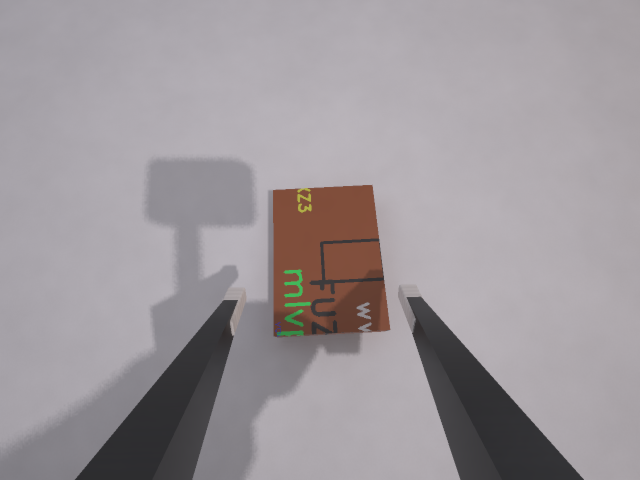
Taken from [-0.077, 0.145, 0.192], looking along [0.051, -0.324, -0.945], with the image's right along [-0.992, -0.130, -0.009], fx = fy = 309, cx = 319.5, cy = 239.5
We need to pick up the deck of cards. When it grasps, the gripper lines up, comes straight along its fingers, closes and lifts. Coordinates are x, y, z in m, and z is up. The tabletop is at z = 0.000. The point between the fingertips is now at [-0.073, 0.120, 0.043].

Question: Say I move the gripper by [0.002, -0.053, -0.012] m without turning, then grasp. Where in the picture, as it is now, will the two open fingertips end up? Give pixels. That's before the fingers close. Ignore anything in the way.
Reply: [267, 204] and [395, 201]

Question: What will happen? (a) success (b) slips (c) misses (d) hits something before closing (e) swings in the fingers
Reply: c
